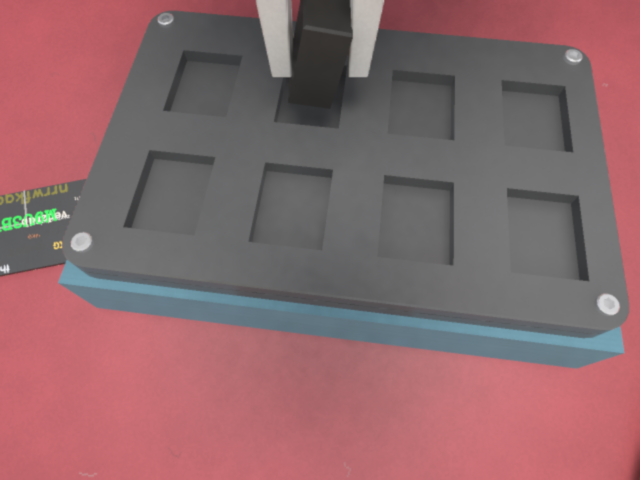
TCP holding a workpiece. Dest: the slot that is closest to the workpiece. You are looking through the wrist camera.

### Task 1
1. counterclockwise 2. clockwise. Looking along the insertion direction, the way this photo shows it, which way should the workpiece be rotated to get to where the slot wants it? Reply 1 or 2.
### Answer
2

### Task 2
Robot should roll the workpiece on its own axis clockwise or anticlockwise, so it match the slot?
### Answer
clockwise

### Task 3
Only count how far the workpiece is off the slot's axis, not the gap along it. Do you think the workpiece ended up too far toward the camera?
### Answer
Yes

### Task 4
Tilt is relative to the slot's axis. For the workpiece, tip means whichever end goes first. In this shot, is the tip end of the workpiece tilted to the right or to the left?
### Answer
It's tilted to the left.

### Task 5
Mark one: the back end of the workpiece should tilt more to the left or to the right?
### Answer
left

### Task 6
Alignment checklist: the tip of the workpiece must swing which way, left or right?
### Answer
right

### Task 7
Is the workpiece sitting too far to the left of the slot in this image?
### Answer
Yes

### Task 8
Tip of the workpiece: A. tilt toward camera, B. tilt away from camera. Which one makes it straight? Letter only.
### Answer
B
